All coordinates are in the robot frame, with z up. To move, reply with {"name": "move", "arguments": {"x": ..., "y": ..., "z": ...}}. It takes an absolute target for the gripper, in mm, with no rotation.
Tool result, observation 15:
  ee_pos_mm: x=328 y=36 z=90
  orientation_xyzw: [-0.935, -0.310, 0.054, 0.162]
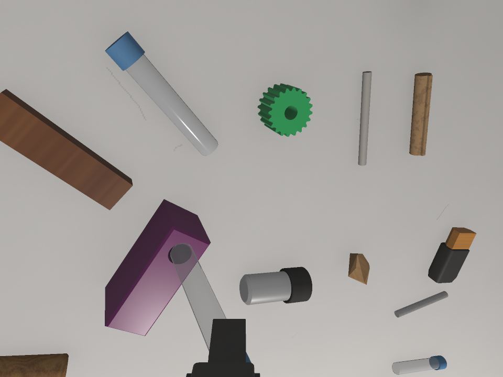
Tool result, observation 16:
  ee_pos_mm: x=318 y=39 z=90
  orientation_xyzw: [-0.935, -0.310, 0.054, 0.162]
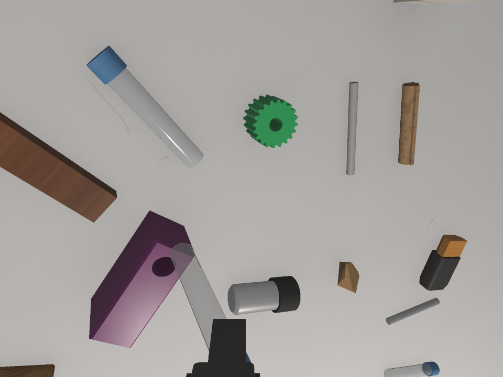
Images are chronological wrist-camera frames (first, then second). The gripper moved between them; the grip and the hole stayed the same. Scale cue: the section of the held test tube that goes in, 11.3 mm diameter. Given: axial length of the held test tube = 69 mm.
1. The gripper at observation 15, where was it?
x=328 y=36 z=90
